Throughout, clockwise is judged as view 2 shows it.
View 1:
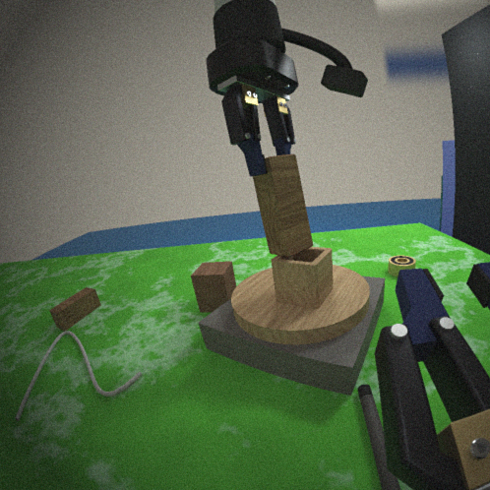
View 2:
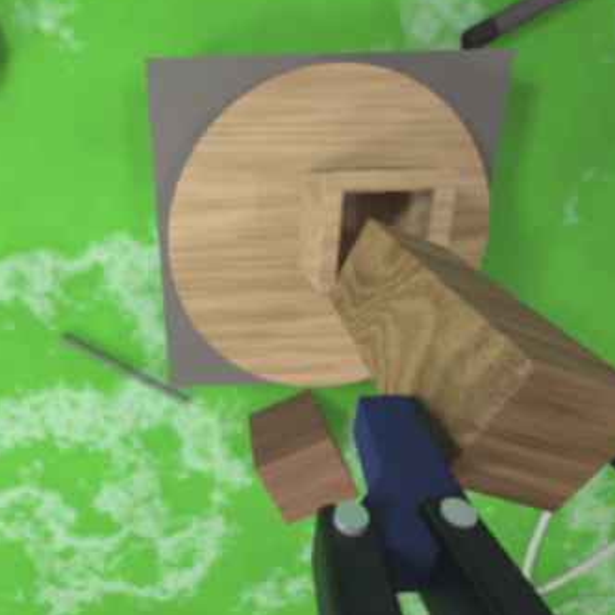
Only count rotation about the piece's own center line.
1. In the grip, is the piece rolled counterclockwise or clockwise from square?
Clockwise

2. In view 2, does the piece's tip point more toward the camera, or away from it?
Away
